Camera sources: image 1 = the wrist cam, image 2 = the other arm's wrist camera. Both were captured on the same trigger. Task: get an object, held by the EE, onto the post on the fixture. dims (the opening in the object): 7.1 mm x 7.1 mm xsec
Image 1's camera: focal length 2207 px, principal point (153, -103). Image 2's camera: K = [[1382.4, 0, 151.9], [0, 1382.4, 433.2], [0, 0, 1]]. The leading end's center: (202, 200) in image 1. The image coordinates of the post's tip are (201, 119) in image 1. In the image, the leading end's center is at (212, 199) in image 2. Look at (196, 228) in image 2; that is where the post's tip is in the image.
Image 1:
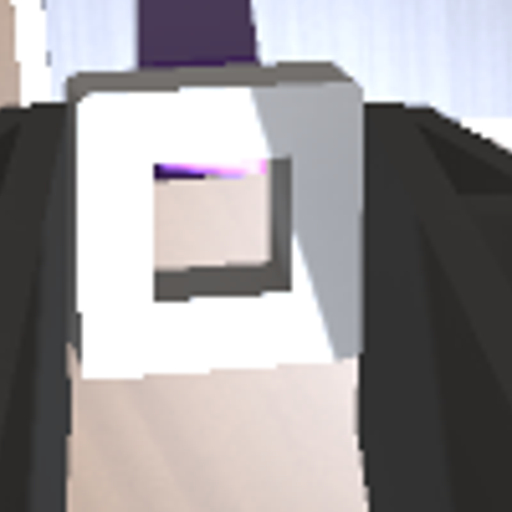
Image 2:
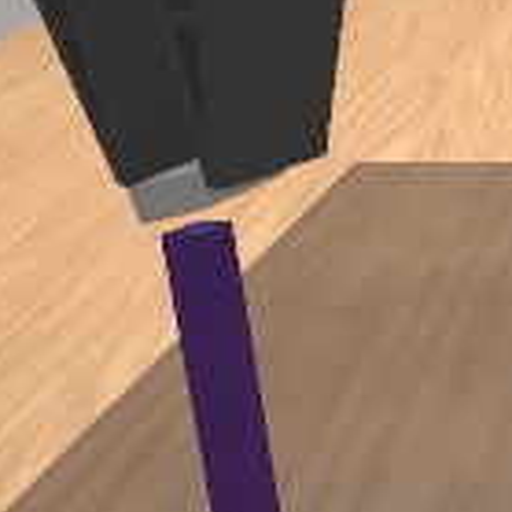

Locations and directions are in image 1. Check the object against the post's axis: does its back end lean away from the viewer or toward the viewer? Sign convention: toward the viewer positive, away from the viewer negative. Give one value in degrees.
+3

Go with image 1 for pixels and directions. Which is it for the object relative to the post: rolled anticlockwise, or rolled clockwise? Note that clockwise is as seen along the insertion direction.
clockwise

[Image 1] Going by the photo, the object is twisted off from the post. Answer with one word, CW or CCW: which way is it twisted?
CW

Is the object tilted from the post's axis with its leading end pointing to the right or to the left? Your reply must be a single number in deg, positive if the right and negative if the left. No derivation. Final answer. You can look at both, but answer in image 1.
-11

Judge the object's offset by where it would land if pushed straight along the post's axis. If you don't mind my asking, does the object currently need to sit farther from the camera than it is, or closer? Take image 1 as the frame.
closer

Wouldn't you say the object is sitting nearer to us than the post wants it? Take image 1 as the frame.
No
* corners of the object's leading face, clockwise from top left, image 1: (62, 72), (337, 58), (335, 324), (66, 343)
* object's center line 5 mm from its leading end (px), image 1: (223, 229)
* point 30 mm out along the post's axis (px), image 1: (217, 366)
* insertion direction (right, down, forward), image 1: [0.00, -0.23, 0.97]
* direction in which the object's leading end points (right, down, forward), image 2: [0.35, 0.91, 0.22]
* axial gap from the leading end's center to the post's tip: 2.8 mm
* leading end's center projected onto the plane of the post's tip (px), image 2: (216, 221)
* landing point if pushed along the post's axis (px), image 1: (201, 181)

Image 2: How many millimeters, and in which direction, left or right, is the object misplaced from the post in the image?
2.7 mm, right

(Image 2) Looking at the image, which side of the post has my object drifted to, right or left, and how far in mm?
Right, 2.7 mm
